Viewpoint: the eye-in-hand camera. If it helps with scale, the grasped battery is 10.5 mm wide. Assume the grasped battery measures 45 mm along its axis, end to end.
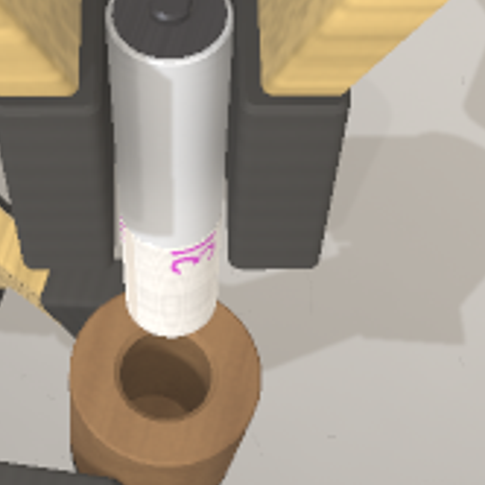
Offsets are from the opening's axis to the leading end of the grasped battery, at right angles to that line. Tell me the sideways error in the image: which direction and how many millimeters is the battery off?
Left, 1.2 mm

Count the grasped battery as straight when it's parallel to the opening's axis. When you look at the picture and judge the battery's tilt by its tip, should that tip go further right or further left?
The tip should go further left.

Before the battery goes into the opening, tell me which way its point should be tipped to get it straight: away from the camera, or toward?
Away

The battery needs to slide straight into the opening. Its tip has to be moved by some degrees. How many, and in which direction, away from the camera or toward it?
7 degrees, away from the camera.

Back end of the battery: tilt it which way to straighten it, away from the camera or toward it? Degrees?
Toward the camera, 7°

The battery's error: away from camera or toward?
Away from the camera.
